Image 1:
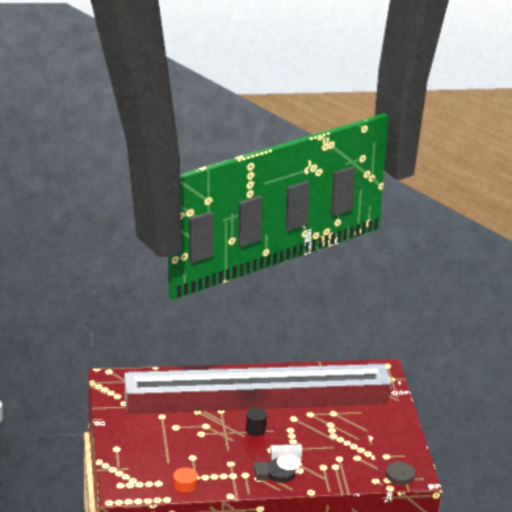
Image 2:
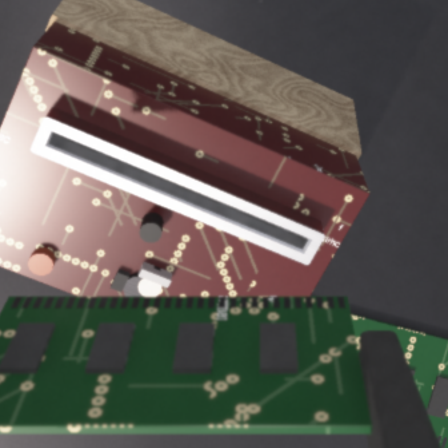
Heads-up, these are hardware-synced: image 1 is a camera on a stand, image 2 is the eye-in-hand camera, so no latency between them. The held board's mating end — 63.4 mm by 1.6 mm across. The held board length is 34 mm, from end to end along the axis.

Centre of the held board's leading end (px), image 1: (278, 262)
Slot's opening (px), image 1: (259, 378)
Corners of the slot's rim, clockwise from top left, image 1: (136, 379), (376, 370), (378, 377), (137, 386)
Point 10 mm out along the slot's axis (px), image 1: (261, 348)
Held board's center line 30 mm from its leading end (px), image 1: (281, 159)
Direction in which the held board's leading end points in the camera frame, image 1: [-0.08, 0.79, 0.61]
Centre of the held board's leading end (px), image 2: (178, 299)
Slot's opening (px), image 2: (182, 194)
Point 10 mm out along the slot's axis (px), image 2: (179, 214)
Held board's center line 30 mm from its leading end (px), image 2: (159, 411)
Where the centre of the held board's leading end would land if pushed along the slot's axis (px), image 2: (188, 204)
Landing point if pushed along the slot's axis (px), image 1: (269, 381)

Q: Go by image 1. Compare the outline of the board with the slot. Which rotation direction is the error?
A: Counterclockwise

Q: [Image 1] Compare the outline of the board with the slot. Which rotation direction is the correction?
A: Clockwise

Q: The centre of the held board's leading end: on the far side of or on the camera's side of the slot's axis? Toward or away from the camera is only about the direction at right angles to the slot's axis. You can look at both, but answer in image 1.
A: Camera's side

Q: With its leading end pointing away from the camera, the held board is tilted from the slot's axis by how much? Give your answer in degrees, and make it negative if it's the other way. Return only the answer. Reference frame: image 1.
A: 0.5

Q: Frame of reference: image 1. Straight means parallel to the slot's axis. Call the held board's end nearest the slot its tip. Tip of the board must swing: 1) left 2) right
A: 1
